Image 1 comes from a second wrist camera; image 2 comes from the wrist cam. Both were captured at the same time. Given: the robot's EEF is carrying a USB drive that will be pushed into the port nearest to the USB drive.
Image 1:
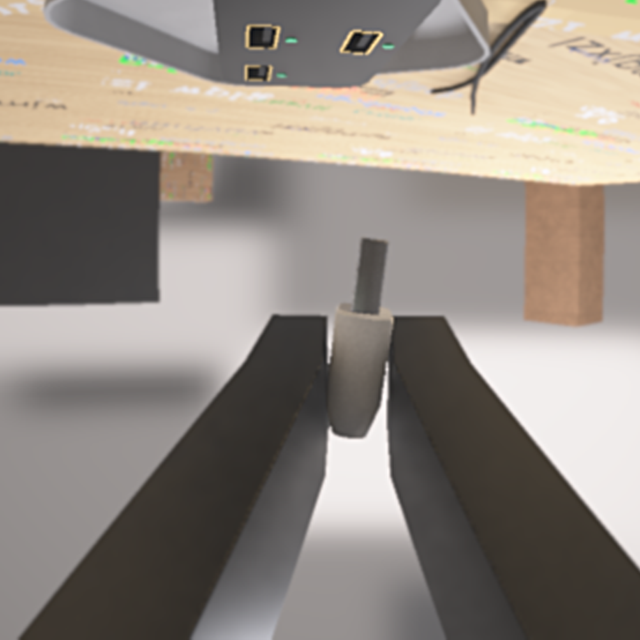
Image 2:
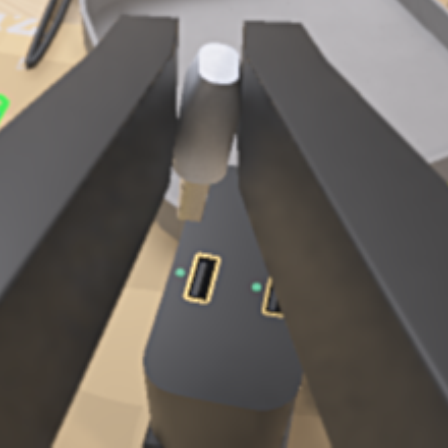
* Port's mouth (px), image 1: (360, 42)
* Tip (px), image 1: (374, 238)
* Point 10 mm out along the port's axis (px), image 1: (359, 95)
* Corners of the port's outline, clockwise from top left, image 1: (353, 31), (381, 33), (366, 53), (341, 51)
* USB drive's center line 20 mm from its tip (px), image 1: (358, 355)
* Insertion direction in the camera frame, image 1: [0.01, -1.00, 0.02]
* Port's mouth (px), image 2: (202, 277)
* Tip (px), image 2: (190, 196)
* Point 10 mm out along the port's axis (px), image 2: (203, 253)
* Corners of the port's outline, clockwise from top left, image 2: (198, 255), (218, 258), (206, 301), (185, 297)
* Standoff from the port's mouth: 35.4 mm
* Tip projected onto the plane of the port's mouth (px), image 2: (189, 292)
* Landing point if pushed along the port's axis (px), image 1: (375, 35)
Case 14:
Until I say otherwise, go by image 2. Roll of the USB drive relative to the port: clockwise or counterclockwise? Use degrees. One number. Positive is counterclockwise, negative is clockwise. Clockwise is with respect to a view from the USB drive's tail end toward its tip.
11
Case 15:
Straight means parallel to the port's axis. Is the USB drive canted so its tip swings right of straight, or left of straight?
Left
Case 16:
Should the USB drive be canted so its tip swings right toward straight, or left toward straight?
Right
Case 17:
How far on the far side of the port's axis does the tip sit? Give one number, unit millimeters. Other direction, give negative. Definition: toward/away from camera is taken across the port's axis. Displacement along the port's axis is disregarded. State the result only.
-4.2
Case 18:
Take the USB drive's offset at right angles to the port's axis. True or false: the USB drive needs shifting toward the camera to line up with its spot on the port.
False
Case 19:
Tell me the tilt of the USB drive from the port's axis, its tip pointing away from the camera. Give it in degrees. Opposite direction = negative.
0
